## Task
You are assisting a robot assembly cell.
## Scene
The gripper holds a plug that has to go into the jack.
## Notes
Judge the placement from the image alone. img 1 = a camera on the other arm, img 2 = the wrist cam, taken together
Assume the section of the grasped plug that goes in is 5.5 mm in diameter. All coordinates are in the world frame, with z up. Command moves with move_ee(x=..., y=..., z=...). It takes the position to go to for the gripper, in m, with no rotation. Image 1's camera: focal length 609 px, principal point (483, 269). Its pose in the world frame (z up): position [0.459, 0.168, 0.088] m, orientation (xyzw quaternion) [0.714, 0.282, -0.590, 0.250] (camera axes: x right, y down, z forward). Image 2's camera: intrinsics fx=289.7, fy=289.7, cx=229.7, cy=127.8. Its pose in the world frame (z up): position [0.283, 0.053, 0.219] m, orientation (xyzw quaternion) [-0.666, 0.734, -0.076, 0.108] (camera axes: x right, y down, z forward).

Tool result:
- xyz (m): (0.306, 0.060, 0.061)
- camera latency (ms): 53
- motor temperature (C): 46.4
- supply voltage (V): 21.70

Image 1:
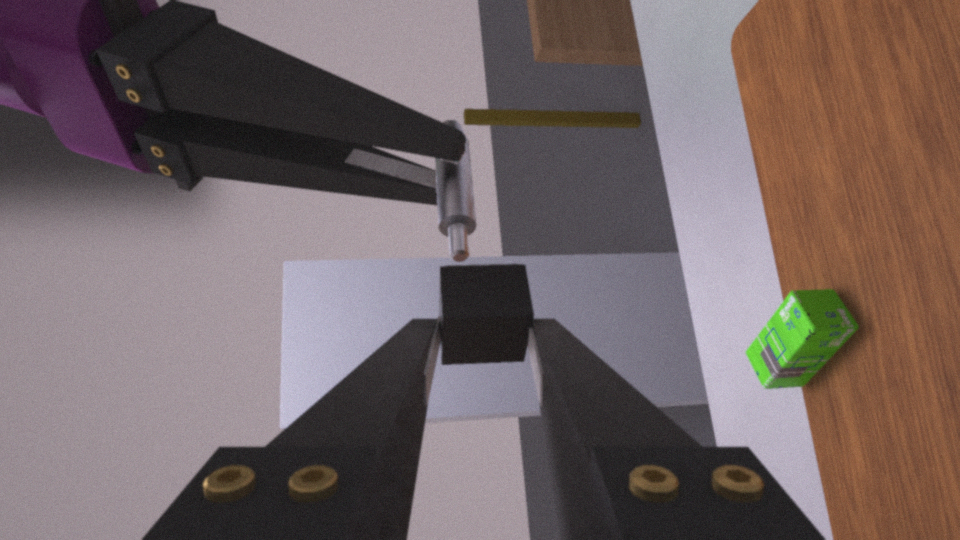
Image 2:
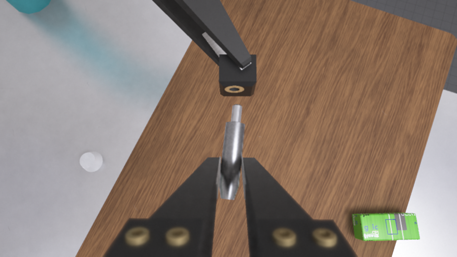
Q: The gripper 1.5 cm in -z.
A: move_ee(x=0.306, y=0.060, z=0.046)
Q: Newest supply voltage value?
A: 21.70 V
